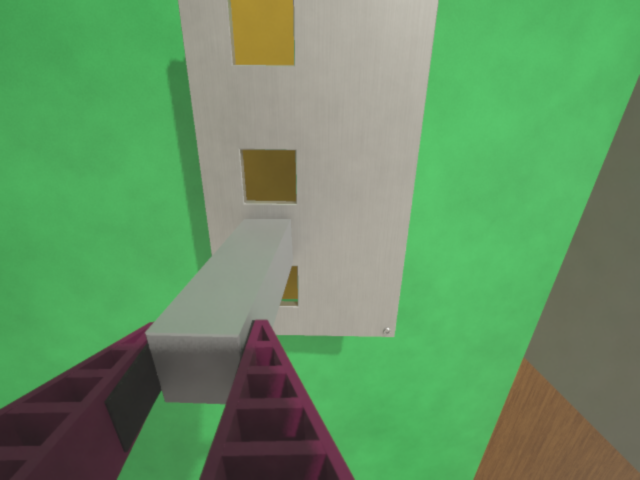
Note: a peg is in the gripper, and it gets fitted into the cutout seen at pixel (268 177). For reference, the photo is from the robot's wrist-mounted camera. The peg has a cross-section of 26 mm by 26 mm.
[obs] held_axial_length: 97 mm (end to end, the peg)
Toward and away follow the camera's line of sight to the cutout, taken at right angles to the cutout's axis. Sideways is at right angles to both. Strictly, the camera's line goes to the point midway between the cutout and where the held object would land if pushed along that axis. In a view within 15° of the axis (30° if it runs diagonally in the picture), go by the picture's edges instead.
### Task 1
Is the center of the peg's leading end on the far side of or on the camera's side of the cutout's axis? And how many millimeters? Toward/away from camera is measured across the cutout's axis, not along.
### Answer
31.8 mm to the far side
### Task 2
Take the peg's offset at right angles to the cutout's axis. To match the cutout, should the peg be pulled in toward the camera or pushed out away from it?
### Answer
Pulled in
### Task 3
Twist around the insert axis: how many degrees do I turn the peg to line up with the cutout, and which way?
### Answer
1.9°, clockwise
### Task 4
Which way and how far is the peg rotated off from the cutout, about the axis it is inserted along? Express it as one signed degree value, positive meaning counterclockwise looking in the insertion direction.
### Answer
+1.9°
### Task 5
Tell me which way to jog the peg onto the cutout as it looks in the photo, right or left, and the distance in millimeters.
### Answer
Left, 16.2 millimeters
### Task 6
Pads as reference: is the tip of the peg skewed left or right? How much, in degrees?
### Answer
3.7° right
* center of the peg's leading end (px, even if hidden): (269, 240)
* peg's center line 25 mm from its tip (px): (259, 259)
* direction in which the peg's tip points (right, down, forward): [0.06, -0.38, 0.92]
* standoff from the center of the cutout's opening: 0.8 mm
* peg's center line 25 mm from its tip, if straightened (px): (261, 259)
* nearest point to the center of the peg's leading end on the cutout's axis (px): (268, 178)
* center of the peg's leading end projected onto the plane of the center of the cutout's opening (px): (269, 239)
